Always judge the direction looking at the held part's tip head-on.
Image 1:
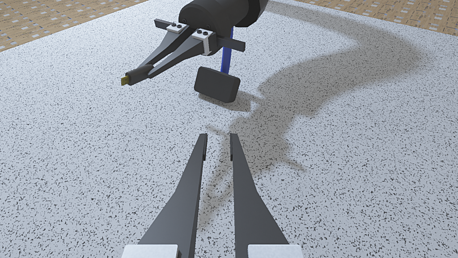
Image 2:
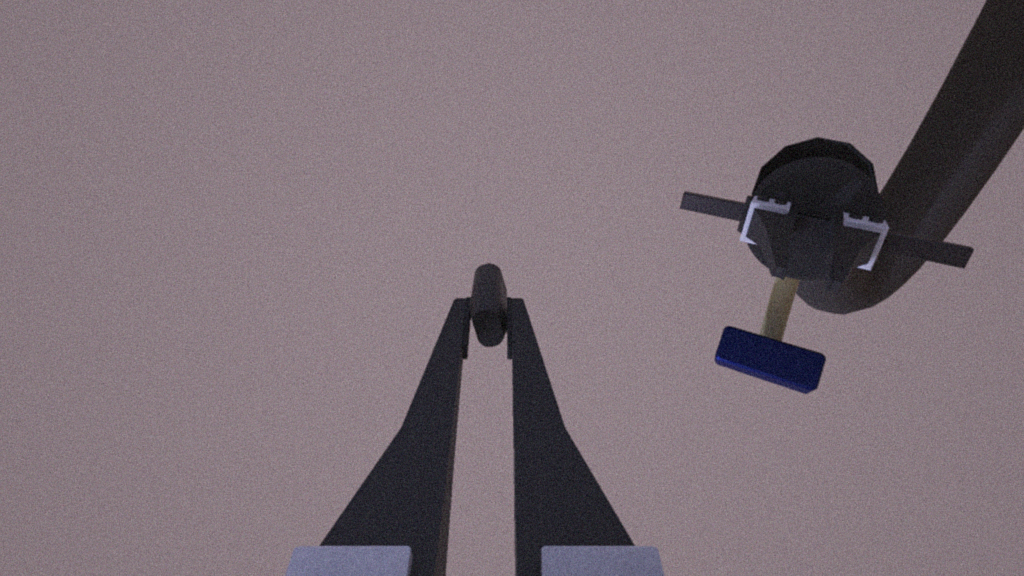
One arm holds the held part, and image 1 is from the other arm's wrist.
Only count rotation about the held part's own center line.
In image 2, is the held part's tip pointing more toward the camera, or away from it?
Away
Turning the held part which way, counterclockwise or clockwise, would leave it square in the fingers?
Counterclockwise
